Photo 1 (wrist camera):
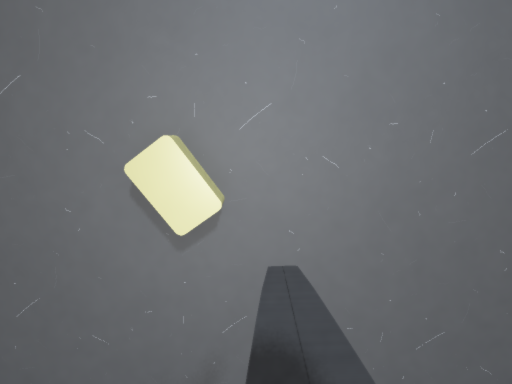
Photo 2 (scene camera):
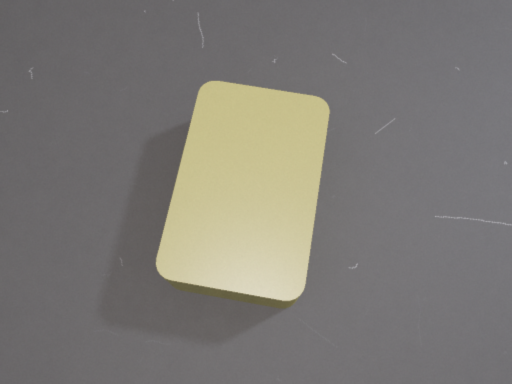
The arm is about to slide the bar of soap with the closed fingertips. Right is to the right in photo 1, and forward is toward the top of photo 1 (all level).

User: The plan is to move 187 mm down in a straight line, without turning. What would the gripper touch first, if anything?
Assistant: The table
